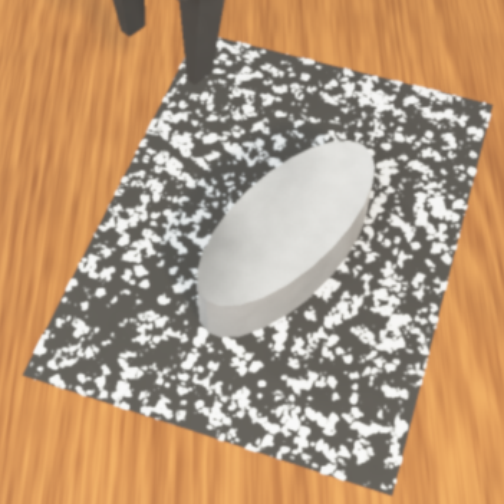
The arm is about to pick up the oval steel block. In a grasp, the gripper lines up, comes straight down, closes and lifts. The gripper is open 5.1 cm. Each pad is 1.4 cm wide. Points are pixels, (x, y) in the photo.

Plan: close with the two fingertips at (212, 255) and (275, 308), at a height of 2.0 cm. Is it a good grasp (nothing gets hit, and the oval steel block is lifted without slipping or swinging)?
No.
